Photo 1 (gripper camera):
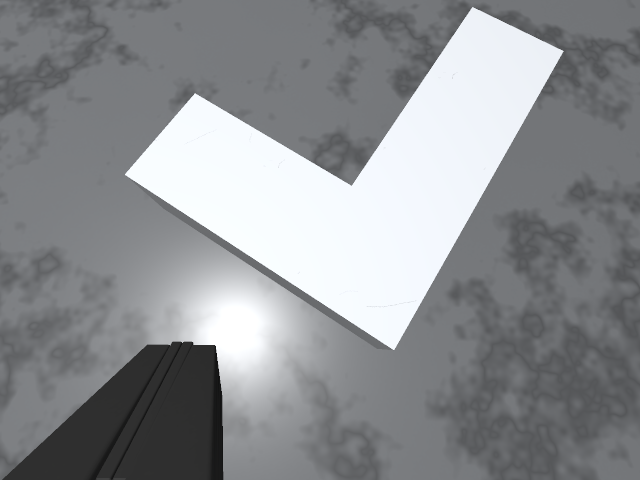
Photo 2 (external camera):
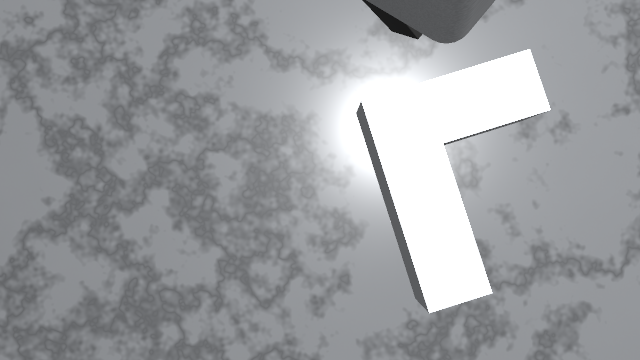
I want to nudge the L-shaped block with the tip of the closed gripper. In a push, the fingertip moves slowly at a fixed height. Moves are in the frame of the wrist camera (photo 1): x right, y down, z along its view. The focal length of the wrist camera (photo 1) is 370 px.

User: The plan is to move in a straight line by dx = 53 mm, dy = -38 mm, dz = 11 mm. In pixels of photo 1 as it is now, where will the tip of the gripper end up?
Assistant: [396, 214]

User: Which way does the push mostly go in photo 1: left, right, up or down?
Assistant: right

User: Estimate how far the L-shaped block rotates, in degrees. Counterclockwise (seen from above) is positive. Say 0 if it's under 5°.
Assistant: 22
